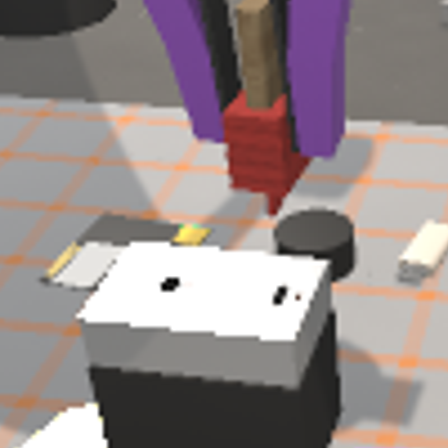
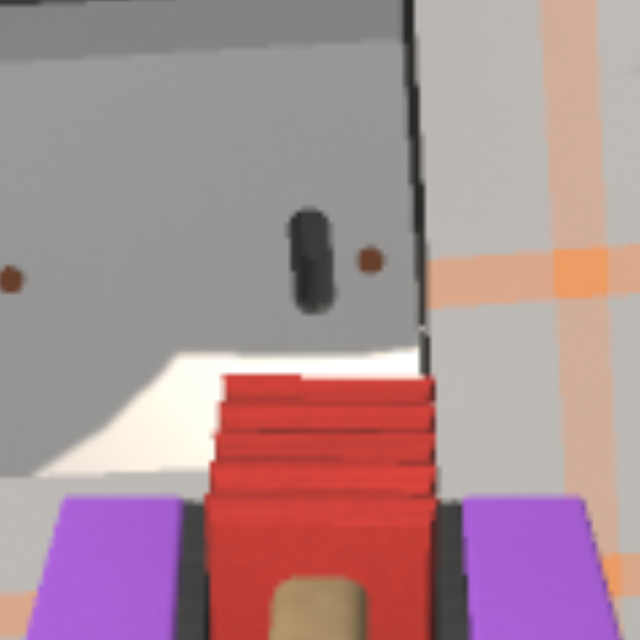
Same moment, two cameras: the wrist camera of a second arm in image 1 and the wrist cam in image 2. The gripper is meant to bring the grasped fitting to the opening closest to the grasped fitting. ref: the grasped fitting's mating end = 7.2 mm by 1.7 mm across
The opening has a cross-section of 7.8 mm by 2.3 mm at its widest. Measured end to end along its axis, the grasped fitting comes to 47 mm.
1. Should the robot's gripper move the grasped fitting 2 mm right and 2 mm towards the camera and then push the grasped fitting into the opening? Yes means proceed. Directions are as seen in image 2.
No. That move goes the wrong way. Twist the grasped fitting 4° counterclockwise, as seen from its rear end. Shift the grasped fitting 2 mm left and 2 mm towards the camera. Then guide it straight in.
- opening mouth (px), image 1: [279, 295]
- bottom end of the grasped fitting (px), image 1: [276, 209]
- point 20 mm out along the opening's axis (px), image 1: [272, 222]
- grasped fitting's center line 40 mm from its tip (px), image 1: [257, 34]
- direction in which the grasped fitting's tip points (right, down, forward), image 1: [0.00, 0.77, 0.64]
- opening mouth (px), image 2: [312, 262]
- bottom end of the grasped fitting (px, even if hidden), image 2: [331, 435]
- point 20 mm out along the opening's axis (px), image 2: [303, 382]
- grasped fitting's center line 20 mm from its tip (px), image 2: [323, 593]
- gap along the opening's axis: 24 mm
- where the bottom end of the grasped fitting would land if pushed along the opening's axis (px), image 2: [339, 284]
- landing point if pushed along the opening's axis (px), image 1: [285, 300]
